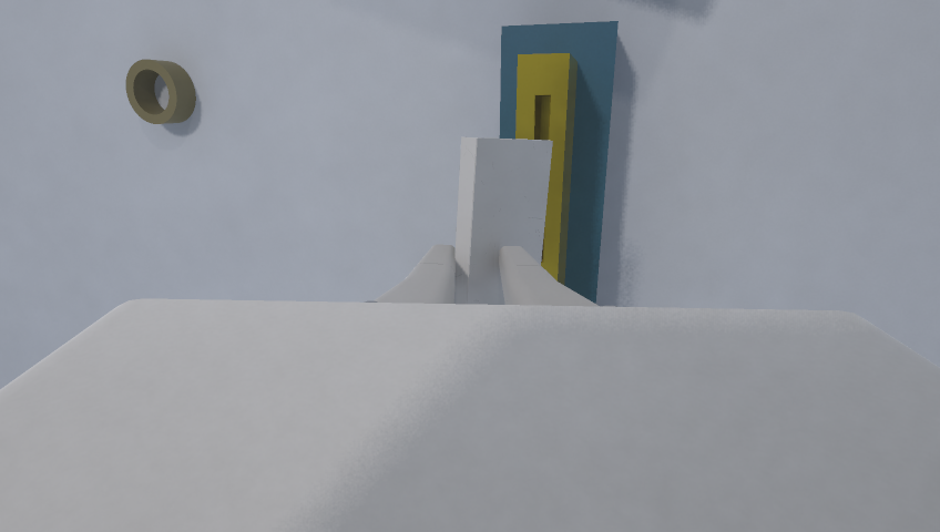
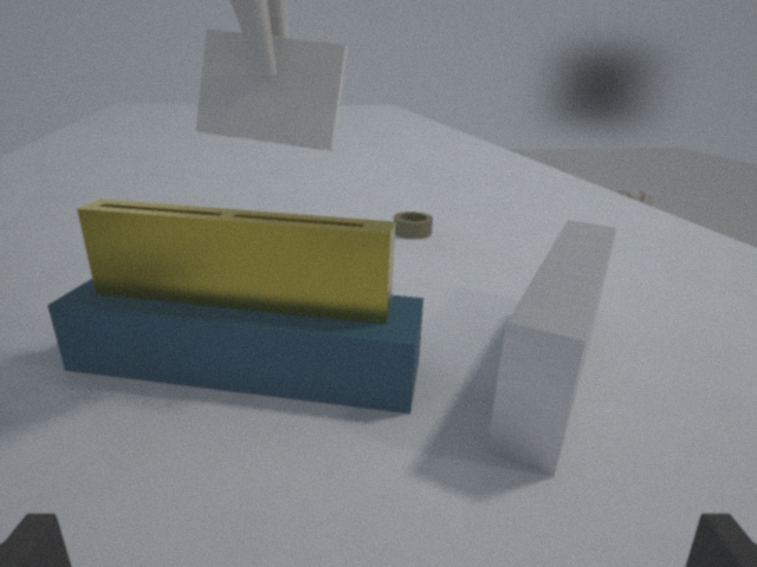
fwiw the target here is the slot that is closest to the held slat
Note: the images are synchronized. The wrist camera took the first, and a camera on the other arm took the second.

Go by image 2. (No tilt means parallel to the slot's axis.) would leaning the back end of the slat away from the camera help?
no

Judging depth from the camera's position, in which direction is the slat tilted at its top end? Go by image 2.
Away from the camera's position

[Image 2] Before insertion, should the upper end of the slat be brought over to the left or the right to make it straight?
left

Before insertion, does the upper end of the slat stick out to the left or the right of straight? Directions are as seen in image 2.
right

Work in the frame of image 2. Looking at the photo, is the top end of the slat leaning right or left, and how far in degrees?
Right, 10°

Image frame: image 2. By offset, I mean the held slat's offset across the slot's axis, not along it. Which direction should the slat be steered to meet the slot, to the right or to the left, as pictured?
It should be steered to the right.

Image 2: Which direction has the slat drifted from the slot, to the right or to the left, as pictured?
It has drifted to the left.
